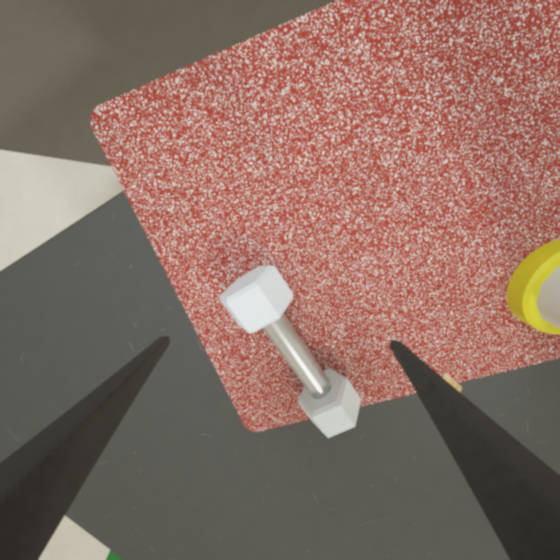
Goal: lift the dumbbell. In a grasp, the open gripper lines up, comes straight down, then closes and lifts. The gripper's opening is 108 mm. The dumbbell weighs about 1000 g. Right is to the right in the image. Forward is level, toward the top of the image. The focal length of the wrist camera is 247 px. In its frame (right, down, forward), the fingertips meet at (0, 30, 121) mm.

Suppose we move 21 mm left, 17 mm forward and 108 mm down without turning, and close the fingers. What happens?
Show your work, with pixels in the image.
Open fingertips: (196, 254) and (318, 256)
Their height above the table: 13 mm
Way in: clear.
Between the pads: nothing. They close 3 mm to the side of it.
Answer: The fingers miss it, and close on air.

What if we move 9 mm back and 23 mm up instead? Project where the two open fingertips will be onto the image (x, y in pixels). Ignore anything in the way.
(149, 389) and (409, 394)

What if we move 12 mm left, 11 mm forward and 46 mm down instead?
(179, 285) and (345, 288)
